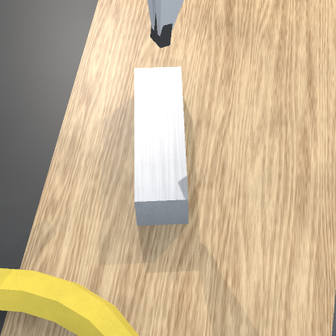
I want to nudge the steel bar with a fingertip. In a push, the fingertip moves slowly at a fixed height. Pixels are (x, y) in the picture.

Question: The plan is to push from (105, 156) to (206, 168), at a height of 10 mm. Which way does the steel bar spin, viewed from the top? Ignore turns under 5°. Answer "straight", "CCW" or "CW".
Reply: CCW

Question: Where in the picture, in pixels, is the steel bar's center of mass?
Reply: (160, 142)

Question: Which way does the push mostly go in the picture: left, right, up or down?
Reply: right
